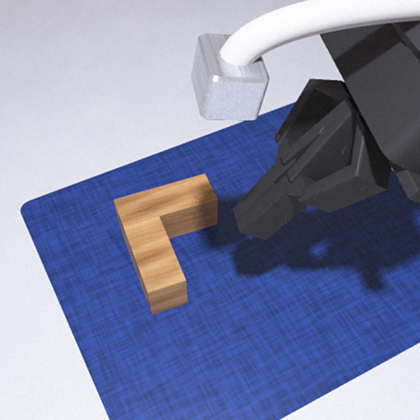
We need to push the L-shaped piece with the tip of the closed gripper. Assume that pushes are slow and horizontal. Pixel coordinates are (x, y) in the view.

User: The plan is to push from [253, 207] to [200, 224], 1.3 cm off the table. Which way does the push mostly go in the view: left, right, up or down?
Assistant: left

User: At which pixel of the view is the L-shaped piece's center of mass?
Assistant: [162, 234]

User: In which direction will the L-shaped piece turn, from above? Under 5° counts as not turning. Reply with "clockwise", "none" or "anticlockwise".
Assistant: none
